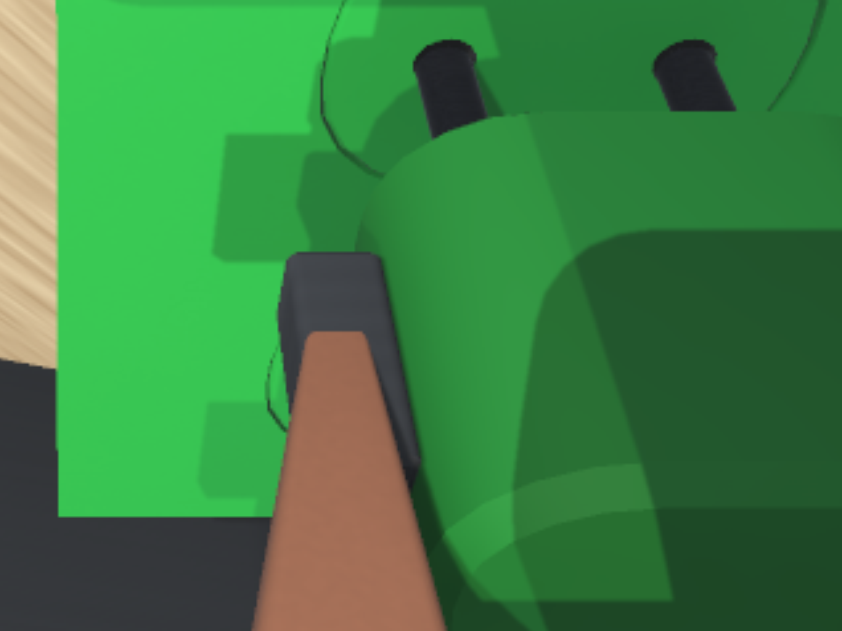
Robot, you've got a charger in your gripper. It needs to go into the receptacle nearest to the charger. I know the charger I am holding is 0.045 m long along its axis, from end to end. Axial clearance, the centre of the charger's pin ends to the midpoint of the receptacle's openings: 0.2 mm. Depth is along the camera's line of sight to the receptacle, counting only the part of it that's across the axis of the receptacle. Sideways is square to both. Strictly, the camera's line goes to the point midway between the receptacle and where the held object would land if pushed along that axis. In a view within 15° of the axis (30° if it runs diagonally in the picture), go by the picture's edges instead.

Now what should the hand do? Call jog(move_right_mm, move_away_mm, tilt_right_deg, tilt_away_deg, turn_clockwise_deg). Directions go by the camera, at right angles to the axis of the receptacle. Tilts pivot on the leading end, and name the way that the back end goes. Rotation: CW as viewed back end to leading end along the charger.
jog(0.2, 0.1, 0, 0, 0)

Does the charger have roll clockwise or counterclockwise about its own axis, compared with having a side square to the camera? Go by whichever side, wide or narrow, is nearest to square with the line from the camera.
clockwise
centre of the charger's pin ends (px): [562, 63]
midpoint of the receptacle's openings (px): [564, 62]
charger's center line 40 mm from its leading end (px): [723, 514]
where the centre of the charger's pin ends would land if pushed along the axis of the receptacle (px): [561, 62]
